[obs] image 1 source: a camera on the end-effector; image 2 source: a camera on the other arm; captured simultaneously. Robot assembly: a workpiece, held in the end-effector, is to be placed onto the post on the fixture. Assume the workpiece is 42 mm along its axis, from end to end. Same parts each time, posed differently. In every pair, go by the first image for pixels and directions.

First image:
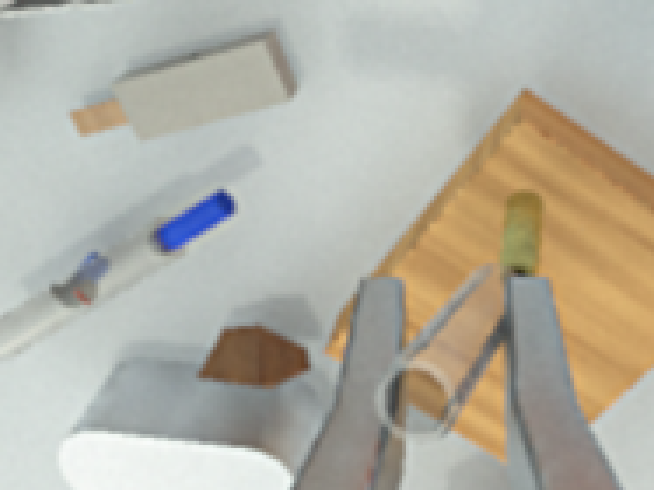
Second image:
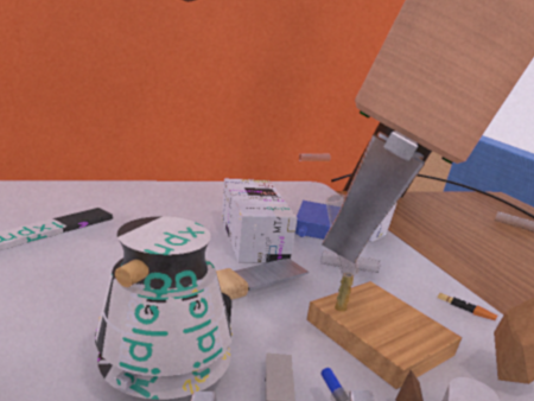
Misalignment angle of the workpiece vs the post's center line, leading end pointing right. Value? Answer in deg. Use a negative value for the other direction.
9.5
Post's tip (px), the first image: (517, 278)
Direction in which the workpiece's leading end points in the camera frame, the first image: [0.24, -0.07, 0.97]

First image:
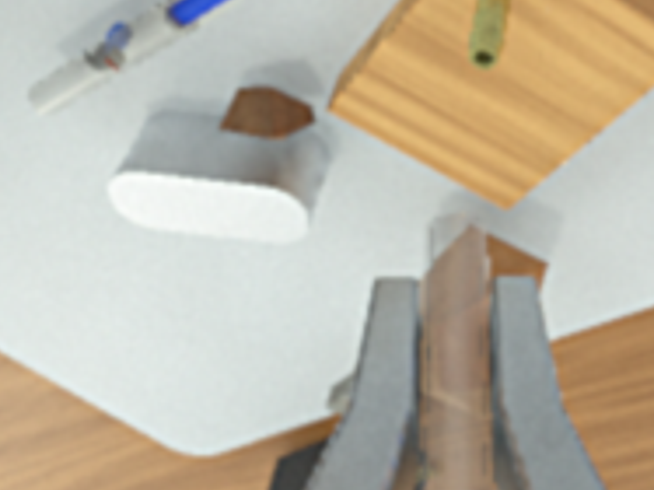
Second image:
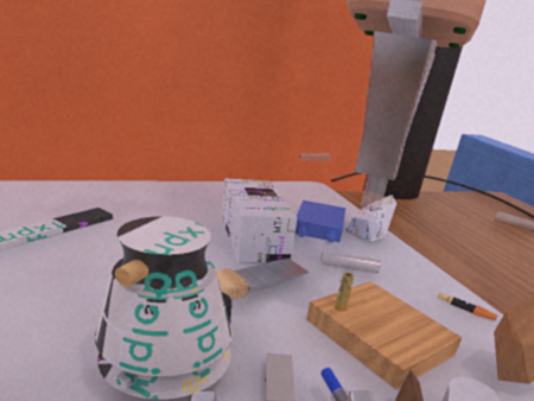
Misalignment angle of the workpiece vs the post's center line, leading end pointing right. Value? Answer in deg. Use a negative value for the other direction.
-8.1
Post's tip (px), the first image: (483, 57)
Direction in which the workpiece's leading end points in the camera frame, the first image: [-0.01, -0.66, 0.75]

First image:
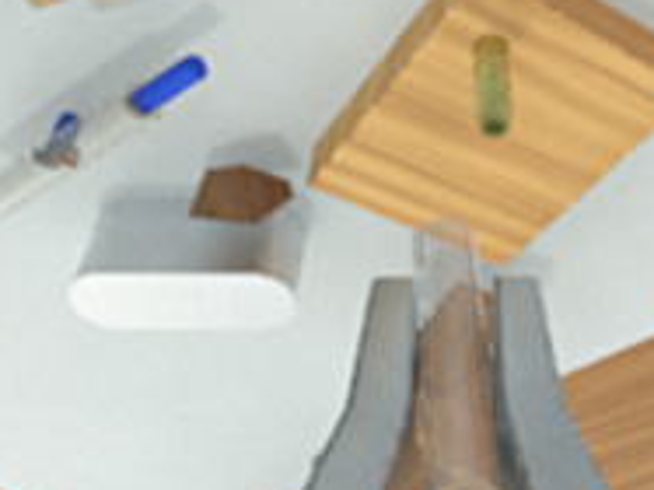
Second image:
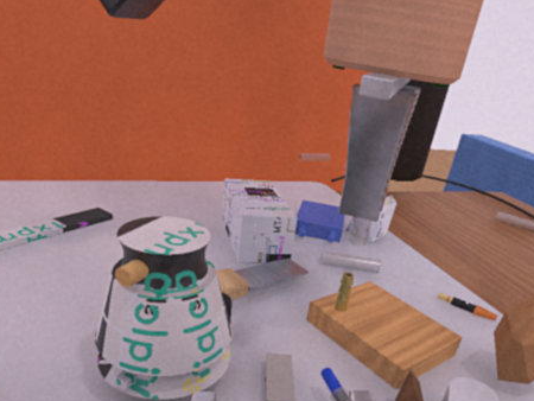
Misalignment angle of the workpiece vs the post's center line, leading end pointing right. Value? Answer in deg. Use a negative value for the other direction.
-3.9
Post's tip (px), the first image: (494, 127)
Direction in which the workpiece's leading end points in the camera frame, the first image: [-0.08, -0.62, 0.78]

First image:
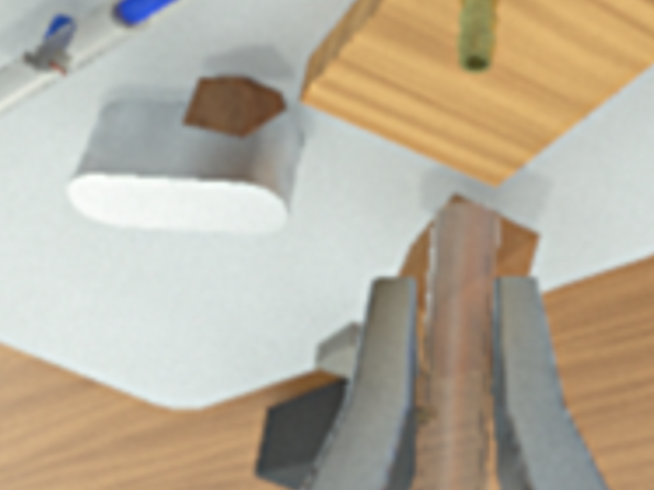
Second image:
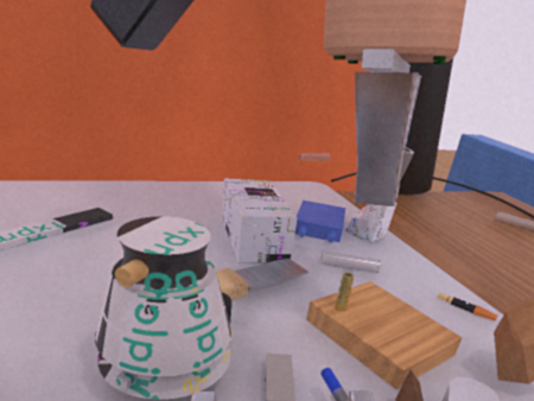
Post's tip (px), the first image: (475, 63)
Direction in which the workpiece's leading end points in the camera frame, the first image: [0.05, -0.87, 0.49]
